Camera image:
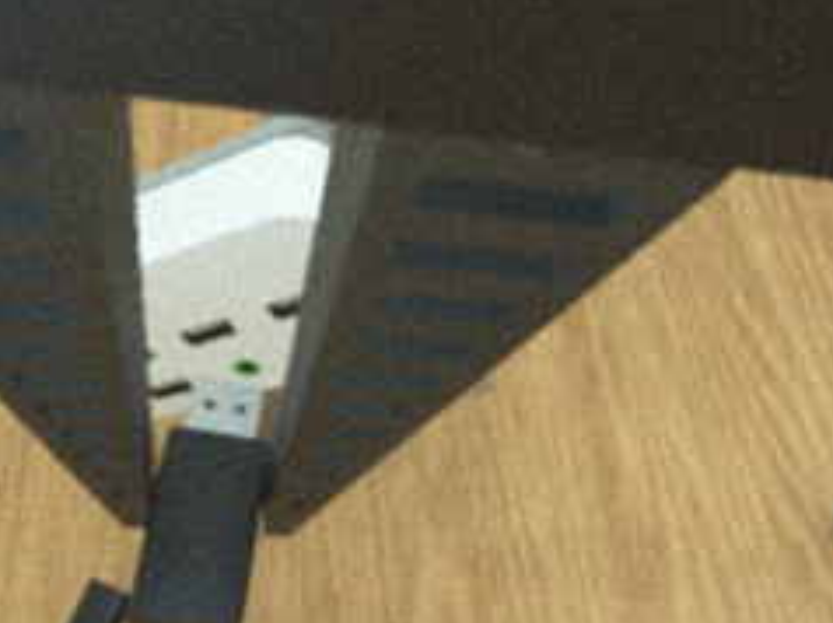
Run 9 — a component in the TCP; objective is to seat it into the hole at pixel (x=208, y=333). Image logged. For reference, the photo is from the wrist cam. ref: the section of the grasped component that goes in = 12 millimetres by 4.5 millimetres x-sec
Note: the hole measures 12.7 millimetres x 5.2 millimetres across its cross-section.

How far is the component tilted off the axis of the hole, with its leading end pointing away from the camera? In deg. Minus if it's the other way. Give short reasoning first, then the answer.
Leading end at (229, 388)
30 mm back along its center line: (201, 539)
If it were straight, that would be at (213, 548)
The difference has a component of 7.0 px towards the camera
At about 2.2 px/mm, that's 7.0 / 2.2 = 3.2 mm
Its rear end leans asin(3.2 / 30) = 6° that way, so its leading end points away from the camera
=> 6
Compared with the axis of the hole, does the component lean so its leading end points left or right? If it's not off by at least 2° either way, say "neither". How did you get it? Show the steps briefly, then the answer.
Leading end at (229, 388)
30 mm back along its center line: (201, 539)
If it were straight, that would be at (213, 548)
The difference has a component of 13.9 px left
At about 6.34 px/mm, that's 13.9 / 6.34 = 2.2 mm
Its rear end leans asin(2.2 / 30) = 4° that way, so its leading end points right
=> Right
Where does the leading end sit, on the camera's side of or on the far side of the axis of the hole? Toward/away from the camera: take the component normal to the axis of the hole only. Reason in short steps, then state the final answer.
Leading end at (229, 388), hole at (208, 333)
Gap along the axis ≈ 35.4 mm
Pushed straight in, it lands at (244, 231)
Its miss has a component of 104.9 px towards the camera
Scale that way ≈ 2.95 px/mm
Offset = 104.9 / 2.95 = 35.6 mm
=> Camera's side
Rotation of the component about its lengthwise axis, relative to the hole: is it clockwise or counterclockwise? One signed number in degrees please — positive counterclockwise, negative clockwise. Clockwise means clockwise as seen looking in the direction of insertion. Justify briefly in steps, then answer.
Across its leading end, its midline runs from (195, 382) to (263, 394)
Matched to the hole, that would run from (201, 396) to (258, 380)
So it's rolled about 37° clockwise
=> -37
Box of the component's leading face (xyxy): [195, 374, 264, 401]
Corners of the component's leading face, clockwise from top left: (195, 374), (264, 386), (261, 401), (195, 390)
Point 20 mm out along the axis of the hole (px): (199, 408)
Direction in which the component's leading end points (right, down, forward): [0.10, -0.85, 0.52]
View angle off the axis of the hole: 56°
